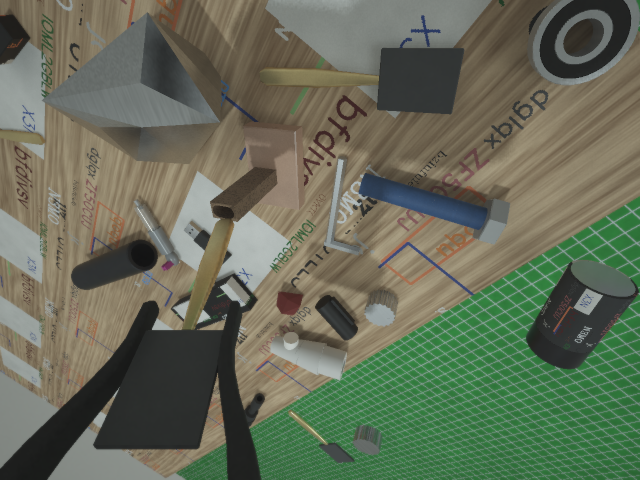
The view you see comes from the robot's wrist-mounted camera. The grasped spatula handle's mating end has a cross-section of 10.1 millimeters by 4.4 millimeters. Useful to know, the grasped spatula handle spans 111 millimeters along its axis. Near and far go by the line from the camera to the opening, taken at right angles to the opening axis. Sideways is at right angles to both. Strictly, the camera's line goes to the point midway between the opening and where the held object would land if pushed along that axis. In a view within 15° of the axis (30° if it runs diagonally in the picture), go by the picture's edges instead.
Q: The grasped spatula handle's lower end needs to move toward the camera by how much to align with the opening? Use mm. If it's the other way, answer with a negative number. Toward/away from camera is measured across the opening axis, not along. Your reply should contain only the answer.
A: -1.5
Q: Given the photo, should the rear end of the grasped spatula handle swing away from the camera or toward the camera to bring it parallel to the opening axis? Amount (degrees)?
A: away, 10 deg
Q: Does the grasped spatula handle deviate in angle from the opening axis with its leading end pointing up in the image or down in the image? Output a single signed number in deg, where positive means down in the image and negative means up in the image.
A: -17
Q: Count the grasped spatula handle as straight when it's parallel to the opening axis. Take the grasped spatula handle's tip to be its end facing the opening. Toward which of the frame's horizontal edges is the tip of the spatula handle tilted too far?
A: Toward the top edge
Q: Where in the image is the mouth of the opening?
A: (223, 212)
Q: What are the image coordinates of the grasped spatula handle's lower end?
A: (226, 220)
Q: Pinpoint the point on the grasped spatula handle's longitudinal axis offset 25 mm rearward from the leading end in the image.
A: (215, 251)
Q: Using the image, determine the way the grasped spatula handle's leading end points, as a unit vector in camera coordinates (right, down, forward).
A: [0.00, -0.65, 0.76]
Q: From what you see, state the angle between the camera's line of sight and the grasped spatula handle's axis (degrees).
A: 39 deg
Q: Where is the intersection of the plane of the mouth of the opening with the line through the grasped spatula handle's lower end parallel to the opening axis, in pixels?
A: (230, 216)
